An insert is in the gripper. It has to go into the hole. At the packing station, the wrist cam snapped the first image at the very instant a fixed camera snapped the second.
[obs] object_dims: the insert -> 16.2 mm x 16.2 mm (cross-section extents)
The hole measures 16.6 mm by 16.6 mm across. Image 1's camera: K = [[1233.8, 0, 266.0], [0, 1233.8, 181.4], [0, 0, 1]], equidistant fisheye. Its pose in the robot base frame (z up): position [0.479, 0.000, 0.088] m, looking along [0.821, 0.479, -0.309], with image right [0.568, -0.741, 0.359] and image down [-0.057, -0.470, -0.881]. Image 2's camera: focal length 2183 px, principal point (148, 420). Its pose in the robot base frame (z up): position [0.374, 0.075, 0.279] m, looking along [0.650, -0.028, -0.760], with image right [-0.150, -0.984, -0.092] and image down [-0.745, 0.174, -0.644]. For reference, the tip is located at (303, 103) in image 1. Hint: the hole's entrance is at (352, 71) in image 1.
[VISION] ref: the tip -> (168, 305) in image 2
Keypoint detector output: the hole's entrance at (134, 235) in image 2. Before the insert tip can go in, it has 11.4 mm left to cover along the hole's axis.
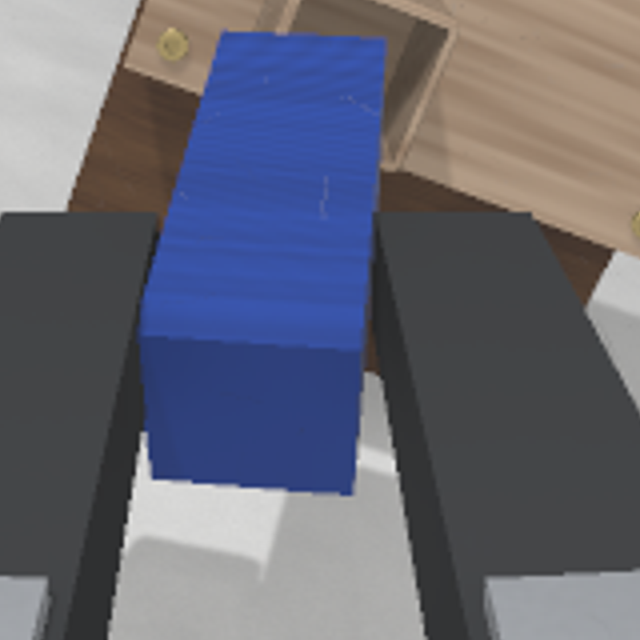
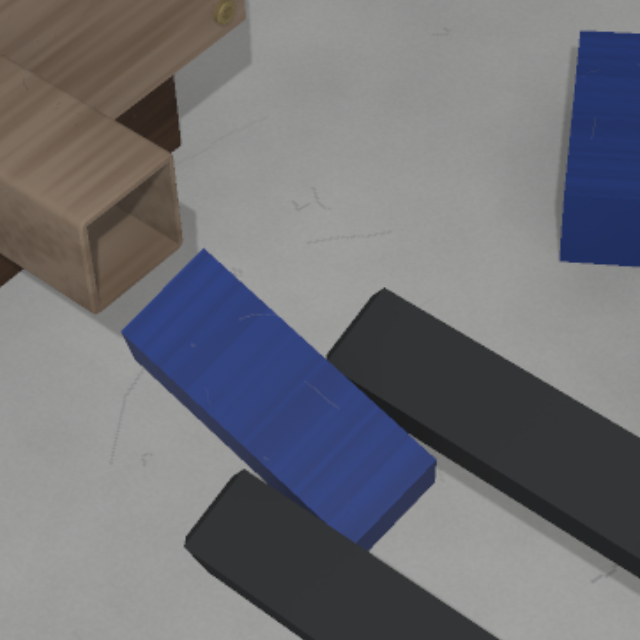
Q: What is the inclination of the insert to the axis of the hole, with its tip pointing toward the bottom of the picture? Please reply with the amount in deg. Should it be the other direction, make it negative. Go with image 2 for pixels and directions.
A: -10.2
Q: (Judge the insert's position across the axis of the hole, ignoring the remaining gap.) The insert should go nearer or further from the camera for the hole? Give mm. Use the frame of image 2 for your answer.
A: Further, 1 mm.
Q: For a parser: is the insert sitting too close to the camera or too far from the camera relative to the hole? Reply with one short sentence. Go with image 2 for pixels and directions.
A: It is too close to the camera.
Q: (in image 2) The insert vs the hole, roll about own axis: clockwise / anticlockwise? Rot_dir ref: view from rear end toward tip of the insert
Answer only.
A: Anticlockwise
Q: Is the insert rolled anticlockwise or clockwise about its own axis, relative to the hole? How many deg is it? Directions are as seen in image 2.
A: Anticlockwise, 21.0°
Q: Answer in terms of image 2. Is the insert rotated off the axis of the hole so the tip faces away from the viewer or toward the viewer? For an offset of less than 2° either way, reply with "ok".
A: Toward
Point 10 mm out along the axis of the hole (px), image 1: (359, 95)
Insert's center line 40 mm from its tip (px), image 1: (253, 390)
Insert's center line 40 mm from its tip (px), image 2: (378, 498)
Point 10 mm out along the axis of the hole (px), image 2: (185, 267)
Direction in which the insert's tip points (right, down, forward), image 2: [-0.71, -0.67, 0.23]
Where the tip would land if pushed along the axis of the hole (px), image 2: (110, 268)
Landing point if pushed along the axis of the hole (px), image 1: (300, 75)
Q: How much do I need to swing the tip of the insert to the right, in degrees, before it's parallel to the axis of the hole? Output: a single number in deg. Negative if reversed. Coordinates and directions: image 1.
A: -6.8
